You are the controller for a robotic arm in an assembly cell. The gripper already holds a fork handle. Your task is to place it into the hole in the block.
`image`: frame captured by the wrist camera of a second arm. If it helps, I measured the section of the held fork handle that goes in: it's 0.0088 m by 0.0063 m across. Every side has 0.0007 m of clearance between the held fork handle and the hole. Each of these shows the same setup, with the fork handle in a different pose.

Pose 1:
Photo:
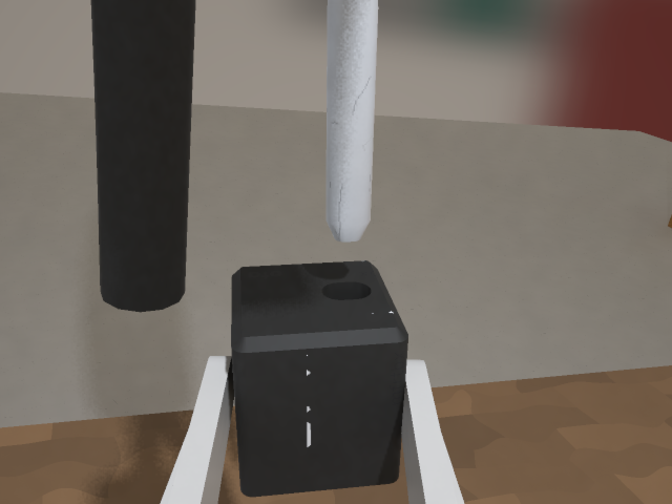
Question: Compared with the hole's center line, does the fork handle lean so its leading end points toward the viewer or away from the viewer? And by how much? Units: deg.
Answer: 0°
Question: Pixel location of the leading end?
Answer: (347, 238)

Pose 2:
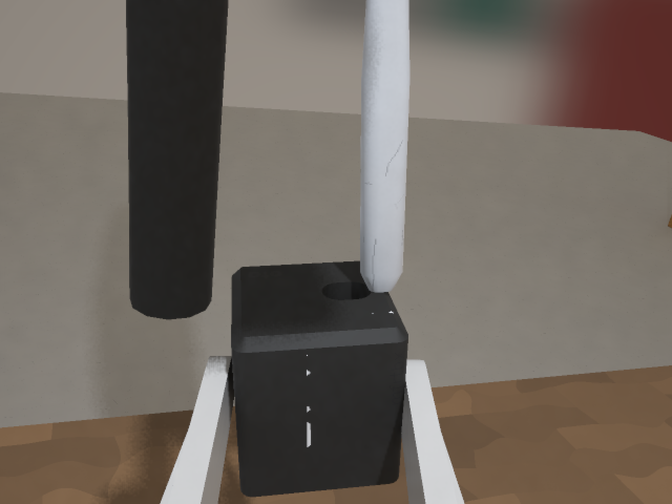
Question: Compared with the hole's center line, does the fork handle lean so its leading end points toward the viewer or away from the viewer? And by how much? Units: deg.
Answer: 0°
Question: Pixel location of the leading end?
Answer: (380, 287)

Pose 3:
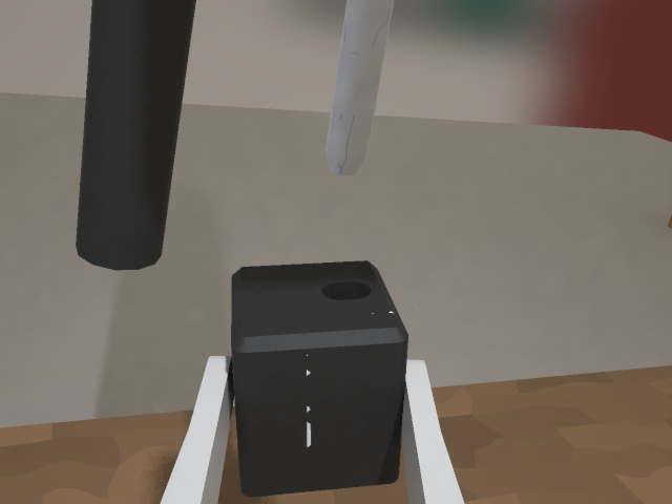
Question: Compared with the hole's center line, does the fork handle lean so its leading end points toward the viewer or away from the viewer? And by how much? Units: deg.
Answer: 0°
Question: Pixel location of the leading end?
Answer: (343, 172)

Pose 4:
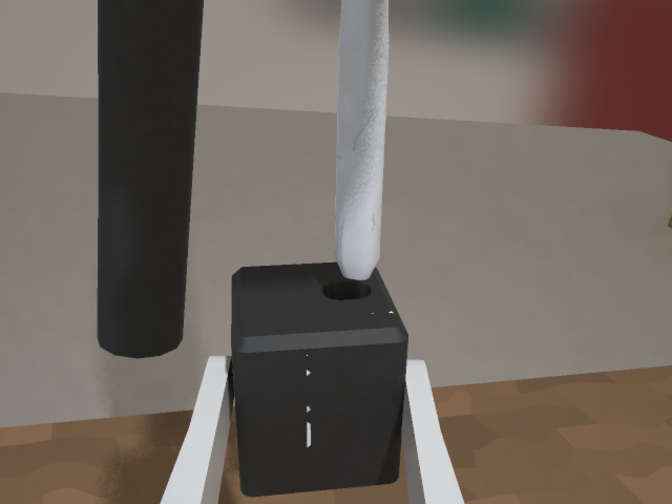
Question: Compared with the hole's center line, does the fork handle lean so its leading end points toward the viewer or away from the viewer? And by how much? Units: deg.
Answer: Toward, 4°
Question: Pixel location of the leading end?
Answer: (356, 275)

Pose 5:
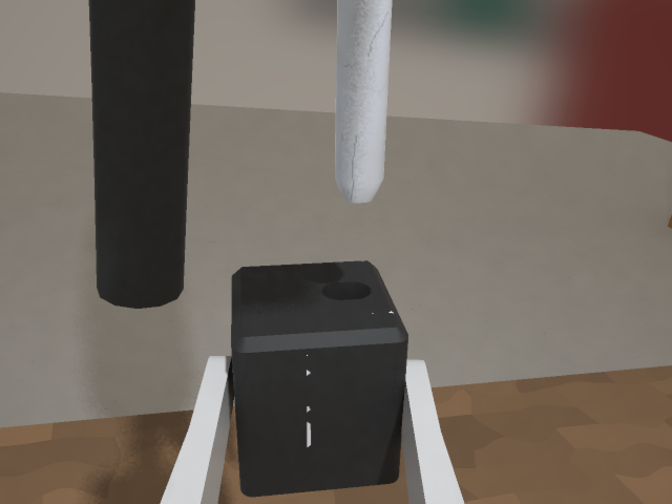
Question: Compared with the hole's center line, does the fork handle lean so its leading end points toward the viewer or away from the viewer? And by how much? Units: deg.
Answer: 0°
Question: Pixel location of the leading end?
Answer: (358, 199)

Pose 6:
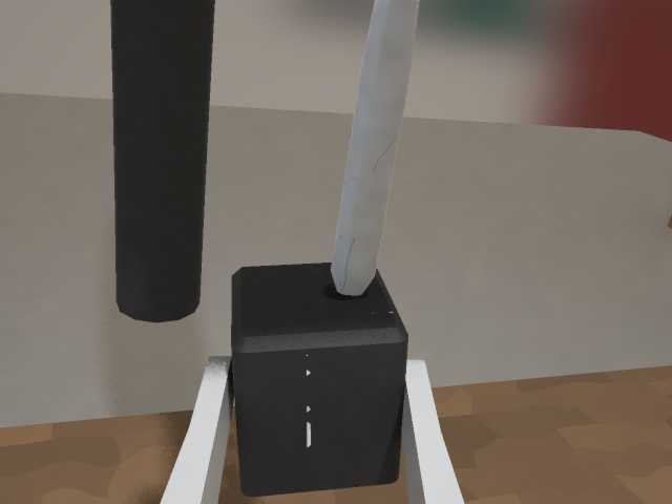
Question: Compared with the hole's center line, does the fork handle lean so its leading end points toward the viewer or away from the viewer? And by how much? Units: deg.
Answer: Toward, 4°
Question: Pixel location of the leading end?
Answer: (349, 291)
